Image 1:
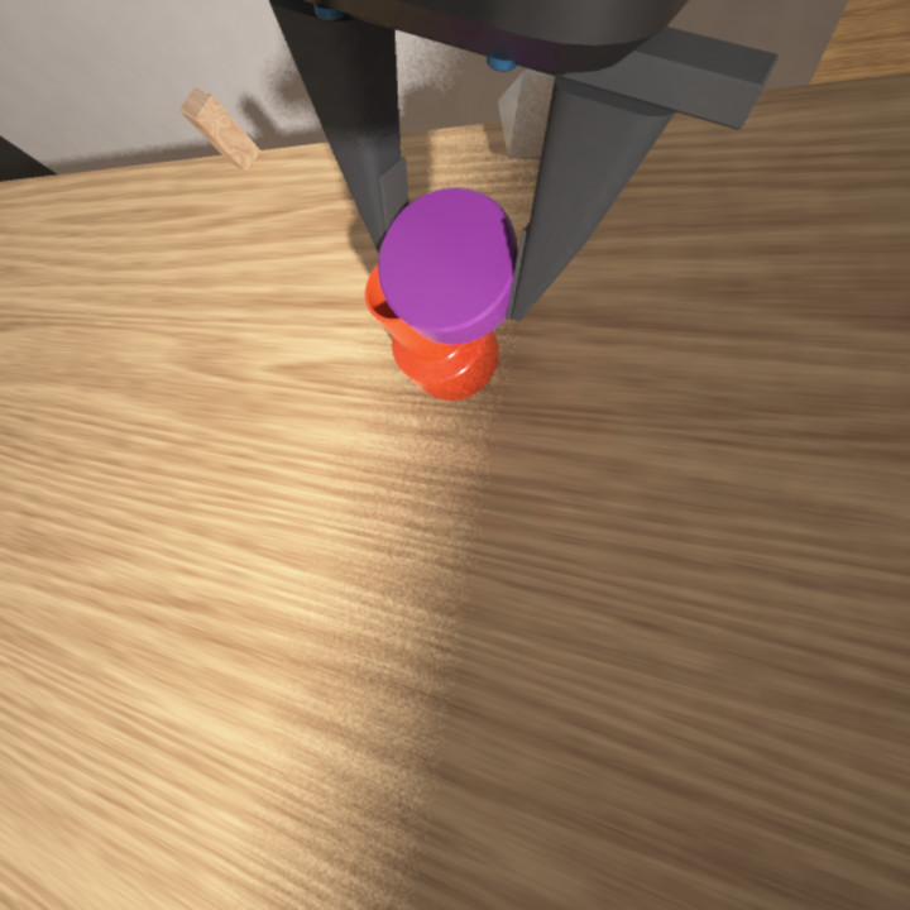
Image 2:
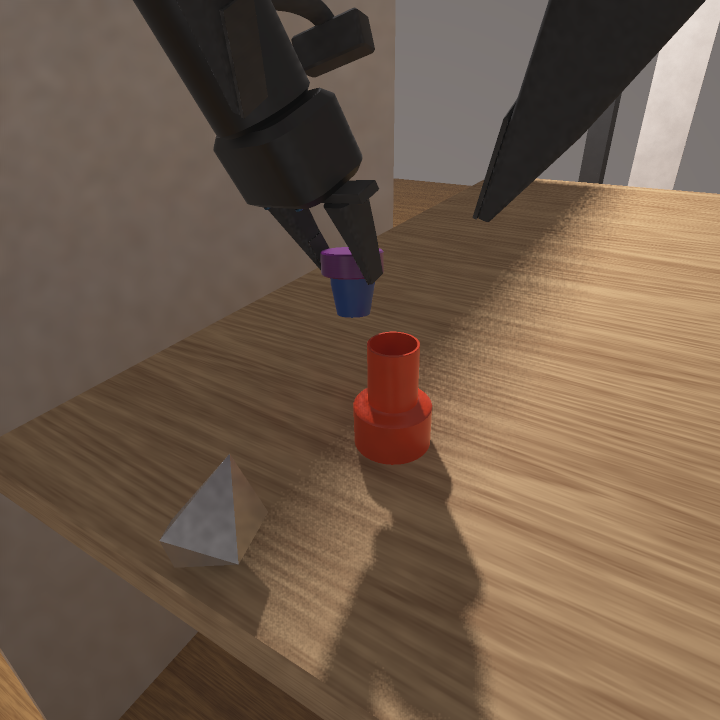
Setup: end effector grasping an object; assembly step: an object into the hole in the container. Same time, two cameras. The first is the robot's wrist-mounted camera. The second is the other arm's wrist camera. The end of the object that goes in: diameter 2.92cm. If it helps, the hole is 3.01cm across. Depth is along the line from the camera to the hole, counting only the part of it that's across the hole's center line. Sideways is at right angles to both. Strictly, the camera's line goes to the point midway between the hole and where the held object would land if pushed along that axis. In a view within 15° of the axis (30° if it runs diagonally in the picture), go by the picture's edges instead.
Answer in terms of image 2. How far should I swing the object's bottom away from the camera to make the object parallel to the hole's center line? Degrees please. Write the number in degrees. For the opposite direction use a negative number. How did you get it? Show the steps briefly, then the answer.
Bottom at (353, 313)
30 mm back along its center line: (352, 268)
If it were straight, that would be at (352, 271)
The difference has a component of 3.1 px away from the camera
At about 0.55 px/mm, that's 3.1 / 0.55 = 5.6 mm
Its rear end leans asin(5.6 / 30) = 11° that way, so its bottom points toward the camera
Answer: 11
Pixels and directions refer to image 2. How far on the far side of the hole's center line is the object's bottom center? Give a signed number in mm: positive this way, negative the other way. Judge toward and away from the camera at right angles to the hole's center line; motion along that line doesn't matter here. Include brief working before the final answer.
Image 2: bottom at (353, 313), hole at (393, 343)
Image 1: bottom at (473, 308), hole at (399, 285)
Let g be the gap along the axis, d the offset away from image 2's camera, and s the offset to the right in image 2
s ≈ -25.7 mm
In image 2 it looks 19.9 mm out along the axis: 0.88 g + 0.48 d + 0.02 s = 19.9
In image 1 it looks -23.0 mm out along the axis: 0.65 g - 0.73 d + 0.21 s = -23.0
Solving: g = 6.8 mm, d = 30.1 mm
Answer: 30.1
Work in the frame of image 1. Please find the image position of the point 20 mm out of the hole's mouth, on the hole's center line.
(376, 257)
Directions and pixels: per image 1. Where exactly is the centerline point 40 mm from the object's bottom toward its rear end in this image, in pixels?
(446, 261)
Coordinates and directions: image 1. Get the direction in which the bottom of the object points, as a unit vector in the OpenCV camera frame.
[0.24, 0.01, 0.97]
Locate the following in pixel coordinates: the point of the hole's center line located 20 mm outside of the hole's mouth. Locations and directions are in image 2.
(393, 314)
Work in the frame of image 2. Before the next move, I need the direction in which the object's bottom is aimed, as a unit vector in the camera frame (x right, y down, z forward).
[0.02, 0.95, 0.33]
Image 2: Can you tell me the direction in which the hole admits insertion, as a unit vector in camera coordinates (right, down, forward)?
[0.02, 0.87, 0.50]
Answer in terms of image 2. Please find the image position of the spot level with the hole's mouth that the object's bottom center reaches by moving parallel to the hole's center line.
(353, 322)
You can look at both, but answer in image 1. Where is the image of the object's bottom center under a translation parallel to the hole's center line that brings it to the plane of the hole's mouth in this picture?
(478, 317)
